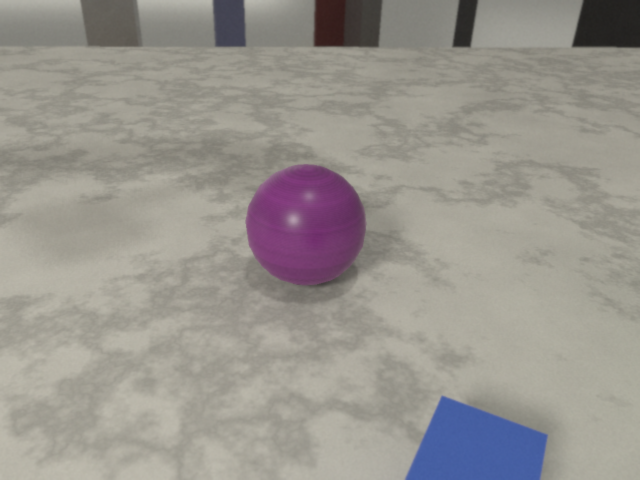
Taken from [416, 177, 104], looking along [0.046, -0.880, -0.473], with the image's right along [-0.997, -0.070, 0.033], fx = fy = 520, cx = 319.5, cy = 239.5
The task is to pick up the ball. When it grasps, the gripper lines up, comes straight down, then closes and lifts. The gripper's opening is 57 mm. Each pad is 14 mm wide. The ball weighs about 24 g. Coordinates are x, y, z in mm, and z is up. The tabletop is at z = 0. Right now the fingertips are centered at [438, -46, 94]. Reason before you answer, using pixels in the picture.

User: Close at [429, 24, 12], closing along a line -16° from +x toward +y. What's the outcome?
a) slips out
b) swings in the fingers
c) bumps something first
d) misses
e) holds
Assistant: Open fingertips: [232, 247] and [386, 281]
Their height above the table: 12 mm
Way in: clear.
The fingers overlap it by 30 mm from their tips.
Width at the pads: 39 mm
Once gripped, the pads press on it about 20° from head-on.
Weight: about 24 g
Center of mass: [306, 225], 11 mm horizontally from the middle of where it's gripped
The pads can hold that.
Answer: e
